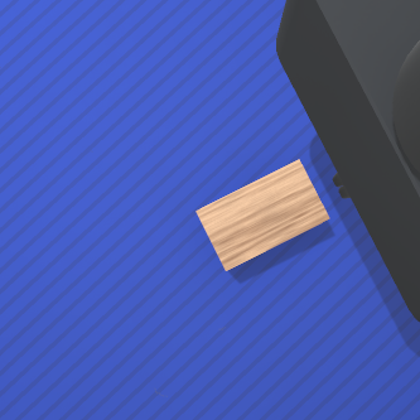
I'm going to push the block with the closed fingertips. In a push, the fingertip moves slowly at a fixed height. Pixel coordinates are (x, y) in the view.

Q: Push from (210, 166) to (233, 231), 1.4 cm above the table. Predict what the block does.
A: It slides, and turns counterclockwise by about 35° (seen from above).
